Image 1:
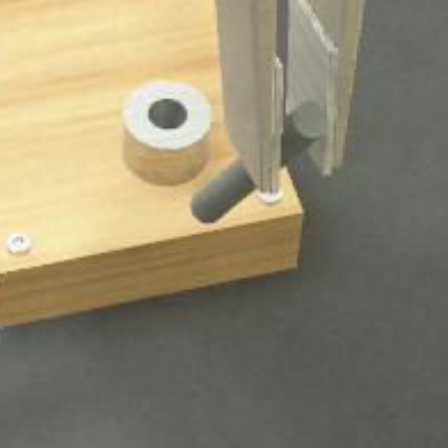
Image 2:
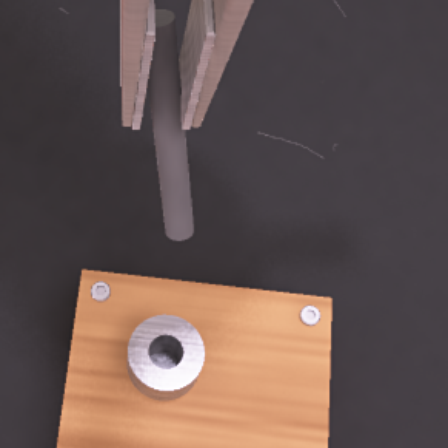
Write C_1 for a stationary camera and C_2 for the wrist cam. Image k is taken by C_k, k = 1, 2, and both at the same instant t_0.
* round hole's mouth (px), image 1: [167, 114]
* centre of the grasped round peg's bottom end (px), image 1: [206, 206]
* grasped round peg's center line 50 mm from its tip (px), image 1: [296, 132]
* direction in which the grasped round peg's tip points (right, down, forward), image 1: [-0.32, 0.30, 0.90]
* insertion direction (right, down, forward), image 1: [-0.05, 0.64, 0.77]
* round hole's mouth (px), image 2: [166, 351]
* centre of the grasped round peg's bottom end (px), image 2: [179, 230]
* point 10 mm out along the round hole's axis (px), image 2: [168, 340]
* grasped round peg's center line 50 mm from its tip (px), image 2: [160, 50]
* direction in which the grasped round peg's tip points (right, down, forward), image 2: [0.12, 0.74, 0.66]
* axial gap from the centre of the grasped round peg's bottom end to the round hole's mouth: 5.2 mm
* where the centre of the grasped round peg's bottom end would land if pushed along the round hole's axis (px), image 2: [178, 238]
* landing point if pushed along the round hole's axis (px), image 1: [205, 222]
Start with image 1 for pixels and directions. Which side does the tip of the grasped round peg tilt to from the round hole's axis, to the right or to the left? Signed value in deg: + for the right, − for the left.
-17
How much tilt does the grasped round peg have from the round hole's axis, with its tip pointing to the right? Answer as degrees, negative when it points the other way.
-17
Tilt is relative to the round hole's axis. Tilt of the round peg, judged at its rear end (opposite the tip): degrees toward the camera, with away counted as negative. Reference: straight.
20°
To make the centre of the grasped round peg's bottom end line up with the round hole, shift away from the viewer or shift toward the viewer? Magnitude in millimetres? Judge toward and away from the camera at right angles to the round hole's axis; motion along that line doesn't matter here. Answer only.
away, 26.8 mm
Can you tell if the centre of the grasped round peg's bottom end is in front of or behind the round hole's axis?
in front
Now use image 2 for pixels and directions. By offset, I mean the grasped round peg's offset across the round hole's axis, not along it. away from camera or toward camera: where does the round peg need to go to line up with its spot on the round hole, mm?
toward camera, 28.2 mm
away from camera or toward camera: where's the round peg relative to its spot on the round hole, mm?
away from camera, 28.2 mm
